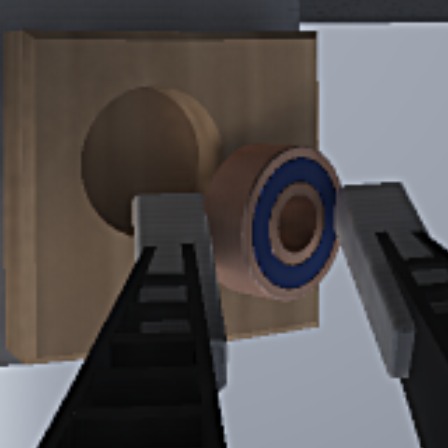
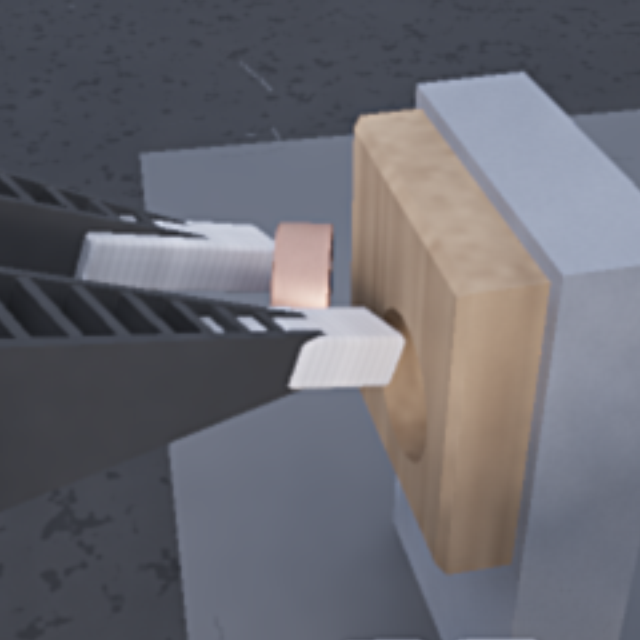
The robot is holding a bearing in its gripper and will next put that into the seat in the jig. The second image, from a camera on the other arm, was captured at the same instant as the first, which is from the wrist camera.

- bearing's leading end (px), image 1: (255, 218)
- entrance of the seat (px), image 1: (154, 162)
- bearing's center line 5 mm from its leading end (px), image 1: (282, 221)
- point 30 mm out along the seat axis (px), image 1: (264, 180)
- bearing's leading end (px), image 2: (329, 297)
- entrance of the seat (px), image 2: (401, 384)
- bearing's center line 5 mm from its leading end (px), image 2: (294, 296)
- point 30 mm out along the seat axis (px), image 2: (188, 416)
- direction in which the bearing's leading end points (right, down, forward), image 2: [0.99, 0.05, -0.12]
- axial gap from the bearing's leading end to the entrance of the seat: 7.4 mm
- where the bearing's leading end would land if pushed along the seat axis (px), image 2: (379, 290)
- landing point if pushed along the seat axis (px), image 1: (229, 212)
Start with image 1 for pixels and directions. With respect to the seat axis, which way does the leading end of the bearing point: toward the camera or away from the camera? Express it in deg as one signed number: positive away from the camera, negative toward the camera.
-17
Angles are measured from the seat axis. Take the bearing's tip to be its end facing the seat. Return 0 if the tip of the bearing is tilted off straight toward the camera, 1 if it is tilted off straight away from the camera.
0
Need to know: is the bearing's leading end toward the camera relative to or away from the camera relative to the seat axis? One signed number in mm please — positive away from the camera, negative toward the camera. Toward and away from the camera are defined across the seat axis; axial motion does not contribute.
13.4
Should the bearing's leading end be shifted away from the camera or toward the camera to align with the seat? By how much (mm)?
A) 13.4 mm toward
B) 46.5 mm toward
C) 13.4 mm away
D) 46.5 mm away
A
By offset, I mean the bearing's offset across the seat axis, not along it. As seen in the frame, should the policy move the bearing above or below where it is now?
Above
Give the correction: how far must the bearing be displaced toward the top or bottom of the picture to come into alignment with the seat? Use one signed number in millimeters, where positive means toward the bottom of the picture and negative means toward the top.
-4.9 mm
